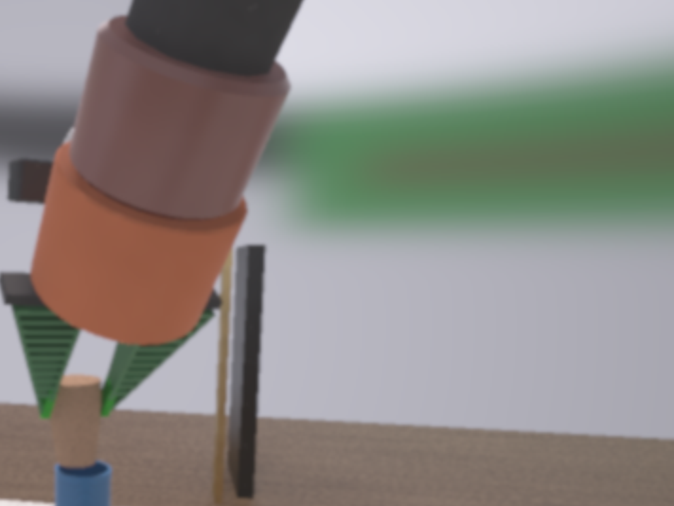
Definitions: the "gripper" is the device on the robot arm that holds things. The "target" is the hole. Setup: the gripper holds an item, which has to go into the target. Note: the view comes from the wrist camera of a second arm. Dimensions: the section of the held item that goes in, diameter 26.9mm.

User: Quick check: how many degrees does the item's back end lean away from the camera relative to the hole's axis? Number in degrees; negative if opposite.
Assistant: -1
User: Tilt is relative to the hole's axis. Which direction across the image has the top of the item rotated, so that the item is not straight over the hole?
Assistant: Left
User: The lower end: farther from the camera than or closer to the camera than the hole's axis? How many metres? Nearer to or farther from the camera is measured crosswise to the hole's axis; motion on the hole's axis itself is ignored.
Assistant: Can't tell exactly from this view: somewhere between 0.0150 m closer and 0.0020 m closer. A closer look or another angle would help.
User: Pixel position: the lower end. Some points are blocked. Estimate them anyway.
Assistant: [76, 460]
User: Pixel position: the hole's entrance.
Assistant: [83, 467]
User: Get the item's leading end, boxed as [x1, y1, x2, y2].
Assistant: [57, 454, 95, 467]
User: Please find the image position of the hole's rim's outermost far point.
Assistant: [83, 459]
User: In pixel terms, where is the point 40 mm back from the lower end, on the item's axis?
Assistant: [74, 387]
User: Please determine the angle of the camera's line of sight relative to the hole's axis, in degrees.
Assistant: 71°
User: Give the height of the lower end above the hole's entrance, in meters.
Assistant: 0.0052 m
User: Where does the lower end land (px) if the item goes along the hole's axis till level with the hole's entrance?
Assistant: [75, 470]
